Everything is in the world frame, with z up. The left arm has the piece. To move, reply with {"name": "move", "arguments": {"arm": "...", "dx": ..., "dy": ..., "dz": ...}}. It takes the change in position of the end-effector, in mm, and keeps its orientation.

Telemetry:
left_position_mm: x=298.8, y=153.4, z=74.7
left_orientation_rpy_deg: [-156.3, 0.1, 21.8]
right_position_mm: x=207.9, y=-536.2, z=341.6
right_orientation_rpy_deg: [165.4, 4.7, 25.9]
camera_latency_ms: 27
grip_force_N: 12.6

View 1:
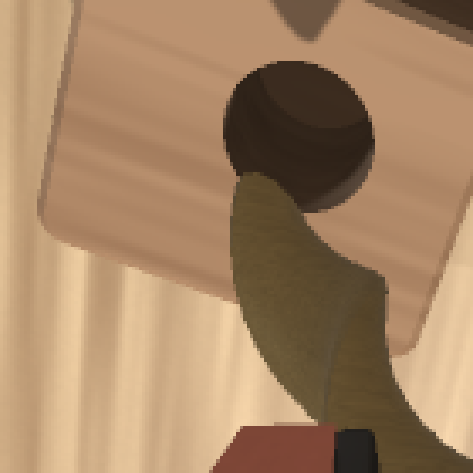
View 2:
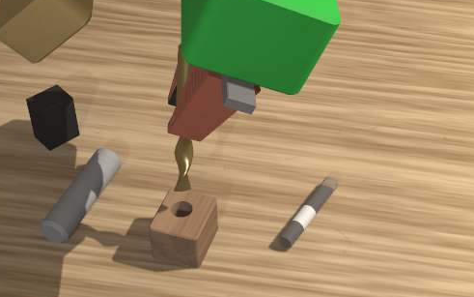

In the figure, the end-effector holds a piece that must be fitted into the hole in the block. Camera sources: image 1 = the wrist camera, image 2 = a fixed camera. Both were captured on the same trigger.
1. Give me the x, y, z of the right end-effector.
x=207.9, y=-536.2, z=341.6
